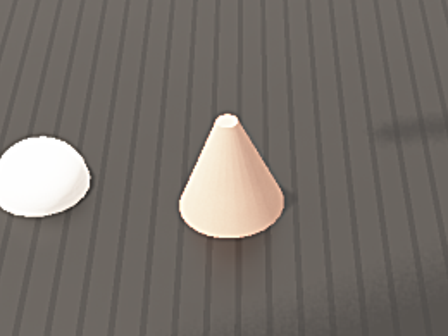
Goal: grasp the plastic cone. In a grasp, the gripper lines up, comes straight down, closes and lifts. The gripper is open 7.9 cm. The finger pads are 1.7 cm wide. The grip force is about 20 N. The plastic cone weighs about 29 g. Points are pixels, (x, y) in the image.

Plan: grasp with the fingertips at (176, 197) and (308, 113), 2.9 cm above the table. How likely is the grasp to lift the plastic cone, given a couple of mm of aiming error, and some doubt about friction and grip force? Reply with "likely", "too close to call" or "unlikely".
likely
